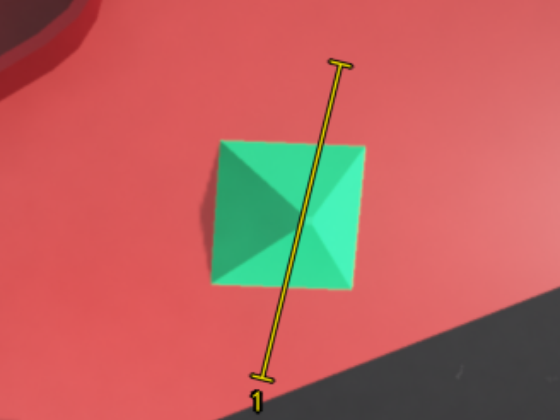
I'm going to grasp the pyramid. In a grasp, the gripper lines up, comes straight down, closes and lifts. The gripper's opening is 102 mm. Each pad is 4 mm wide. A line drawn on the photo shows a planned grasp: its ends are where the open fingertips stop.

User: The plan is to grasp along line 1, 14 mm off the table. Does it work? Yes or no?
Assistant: No
